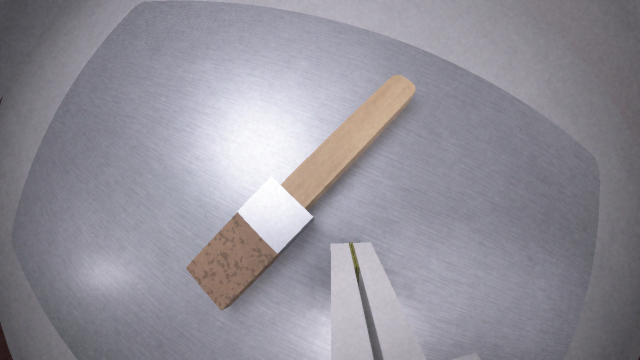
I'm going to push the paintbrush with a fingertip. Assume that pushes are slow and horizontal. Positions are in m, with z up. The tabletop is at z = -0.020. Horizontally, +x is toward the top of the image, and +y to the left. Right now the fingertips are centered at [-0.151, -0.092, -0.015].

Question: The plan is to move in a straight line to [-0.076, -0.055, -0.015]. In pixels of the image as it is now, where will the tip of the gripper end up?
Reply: [285, 132]

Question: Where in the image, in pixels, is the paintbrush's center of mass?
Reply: [301, 191]

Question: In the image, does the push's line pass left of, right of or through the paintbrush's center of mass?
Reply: Right of it

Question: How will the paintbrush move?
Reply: It slides, and turns counterclockwise by about 20° (seen from above).
